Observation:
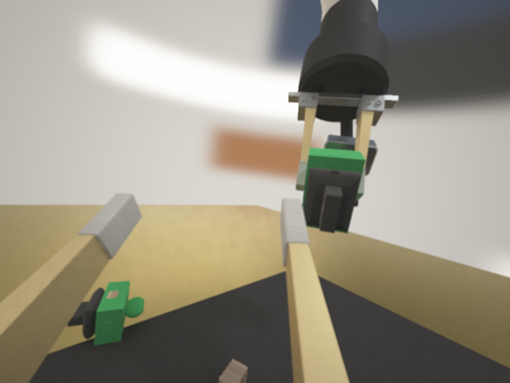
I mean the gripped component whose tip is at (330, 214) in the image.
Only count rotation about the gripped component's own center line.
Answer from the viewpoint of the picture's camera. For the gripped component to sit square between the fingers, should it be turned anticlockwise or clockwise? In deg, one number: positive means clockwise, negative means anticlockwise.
1
